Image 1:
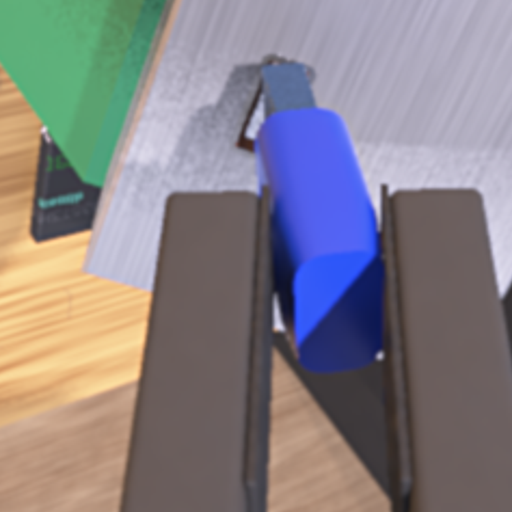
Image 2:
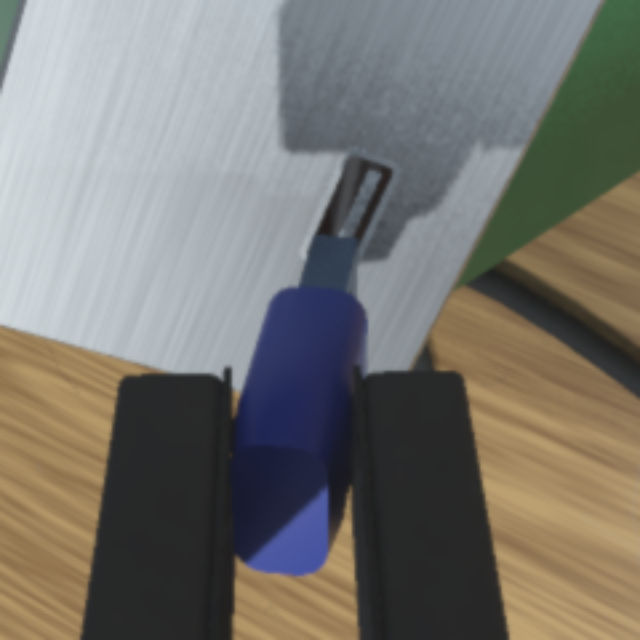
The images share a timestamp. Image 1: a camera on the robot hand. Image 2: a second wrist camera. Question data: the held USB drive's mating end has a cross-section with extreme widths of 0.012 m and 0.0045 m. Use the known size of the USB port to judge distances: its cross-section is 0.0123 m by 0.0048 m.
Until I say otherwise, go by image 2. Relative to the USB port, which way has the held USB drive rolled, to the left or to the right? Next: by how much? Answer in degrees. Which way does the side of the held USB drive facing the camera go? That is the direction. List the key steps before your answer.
Across its leading end, its midline runs from (312, 285) to (357, 289)
Matched to the USB port, that would run from (314, 278) to (356, 296)
So it's rolled about 21° to the left
So: 21 degrees left
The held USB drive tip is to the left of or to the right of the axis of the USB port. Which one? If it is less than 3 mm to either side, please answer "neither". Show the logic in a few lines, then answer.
Leading end at (335, 287), USB port at (349, 212)
Gap along the axis ≈ 7.4 mm
Pushed straight in, it lands at (331, 247)
Its miss has a component of 21.8 px to the left
Scale that way ≈ 9.83 px/mm
Offset = 21.8 / 9.83 = 2.2 mm
So: neither
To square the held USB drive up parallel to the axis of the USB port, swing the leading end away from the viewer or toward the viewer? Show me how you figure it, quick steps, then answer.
If it were straight, the held USB drive would be seen about 34° from end-on
It's seen about 33° from end-on
Its back end leans 34 - 33 = 1° toward the viewer, so its leading end points away from the viewer
So: Toward
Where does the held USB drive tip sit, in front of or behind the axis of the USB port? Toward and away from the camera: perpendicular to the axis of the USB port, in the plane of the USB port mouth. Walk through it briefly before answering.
Image 2: leading end at (335, 287), USB port at (349, 212)
Image 1: leading end at (284, 111), USB port at (271, 110)
Let g be the gap along the axis, d the offset away from image 2's camera, and s the offset to the right in image 2
s ≈ -2.2 mm
In image 2 it looks 7.1 mm out along the axis: 0.51 g + 0.86 d + 0.01 s = 7.1
In image 1 it looks 0.0 mm out along the axis: 0.51 g - 0.84 d + 0.18 s = 0.0
Solving: g = 7.3 mm, d = 4.0 mm
So: Behind
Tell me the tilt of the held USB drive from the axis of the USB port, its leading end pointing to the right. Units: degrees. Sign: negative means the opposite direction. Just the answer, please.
10
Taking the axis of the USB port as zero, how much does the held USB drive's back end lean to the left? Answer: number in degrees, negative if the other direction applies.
10
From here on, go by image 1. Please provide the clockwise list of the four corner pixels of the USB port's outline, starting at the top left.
(269, 58), (310, 72), (273, 159), (234, 146)
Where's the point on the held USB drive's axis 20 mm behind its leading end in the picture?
(314, 220)
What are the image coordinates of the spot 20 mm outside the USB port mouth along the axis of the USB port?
(262, 210)
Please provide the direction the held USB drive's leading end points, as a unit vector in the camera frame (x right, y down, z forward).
[-0.21, -0.58, 0.78]
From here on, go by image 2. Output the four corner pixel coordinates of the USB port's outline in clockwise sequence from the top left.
(350, 153), (395, 168), (348, 268), (305, 254)
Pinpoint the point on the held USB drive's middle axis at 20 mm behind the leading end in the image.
(305, 408)
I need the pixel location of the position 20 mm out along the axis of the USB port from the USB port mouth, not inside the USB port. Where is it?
(362, 325)
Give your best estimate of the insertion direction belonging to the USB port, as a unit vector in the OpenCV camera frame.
[-0.08, -0.62, 0.78]
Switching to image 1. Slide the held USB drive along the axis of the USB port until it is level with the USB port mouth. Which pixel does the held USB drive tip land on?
(286, 78)
